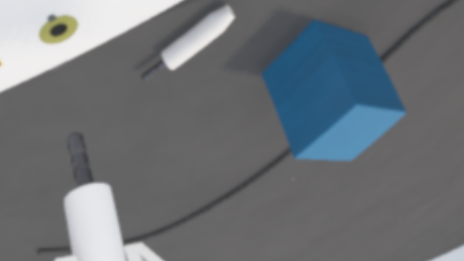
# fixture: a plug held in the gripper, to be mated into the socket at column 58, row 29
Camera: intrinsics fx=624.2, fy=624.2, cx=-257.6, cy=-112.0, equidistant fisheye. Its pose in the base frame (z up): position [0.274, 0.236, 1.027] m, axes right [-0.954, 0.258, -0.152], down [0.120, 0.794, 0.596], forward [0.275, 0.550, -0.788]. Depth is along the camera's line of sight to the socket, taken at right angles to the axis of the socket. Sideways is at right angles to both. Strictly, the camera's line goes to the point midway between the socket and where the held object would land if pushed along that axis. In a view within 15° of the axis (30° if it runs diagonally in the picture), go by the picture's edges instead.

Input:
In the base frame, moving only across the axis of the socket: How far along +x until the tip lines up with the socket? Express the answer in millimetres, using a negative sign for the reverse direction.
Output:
-1.1

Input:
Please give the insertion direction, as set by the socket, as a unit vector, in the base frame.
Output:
[0.07, 0.03, -1.00]

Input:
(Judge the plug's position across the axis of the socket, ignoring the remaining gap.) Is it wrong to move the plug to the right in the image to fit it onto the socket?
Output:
No

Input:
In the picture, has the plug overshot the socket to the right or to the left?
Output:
It has overshot to the left.

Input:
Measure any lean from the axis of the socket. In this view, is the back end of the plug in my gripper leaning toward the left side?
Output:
Yes

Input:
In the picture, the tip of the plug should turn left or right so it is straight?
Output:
left

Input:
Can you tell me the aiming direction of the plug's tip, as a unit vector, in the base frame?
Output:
[0.03, 0.04, -1.00]

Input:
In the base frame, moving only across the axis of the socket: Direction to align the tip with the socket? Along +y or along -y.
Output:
-y

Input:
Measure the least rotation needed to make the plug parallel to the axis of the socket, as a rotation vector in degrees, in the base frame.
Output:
[0, -3, 0]

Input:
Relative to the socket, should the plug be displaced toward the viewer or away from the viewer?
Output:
Toward the viewer

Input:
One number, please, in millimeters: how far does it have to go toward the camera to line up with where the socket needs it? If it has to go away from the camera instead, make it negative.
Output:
+8.2 mm

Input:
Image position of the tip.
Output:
(74, 135)

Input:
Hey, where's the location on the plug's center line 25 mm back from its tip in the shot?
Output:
(97, 247)

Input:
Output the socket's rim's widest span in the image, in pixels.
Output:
19 px

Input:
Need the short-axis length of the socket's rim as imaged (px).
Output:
12 px

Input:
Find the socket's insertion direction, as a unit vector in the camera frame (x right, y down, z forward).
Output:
[0.09, -0.56, 0.82]

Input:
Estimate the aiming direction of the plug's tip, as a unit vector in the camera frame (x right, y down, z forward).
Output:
[0.14, -0.56, 0.82]

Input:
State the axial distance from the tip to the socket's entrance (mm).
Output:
21.0 mm

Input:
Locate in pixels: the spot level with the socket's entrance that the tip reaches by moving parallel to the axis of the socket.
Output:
(50, 57)
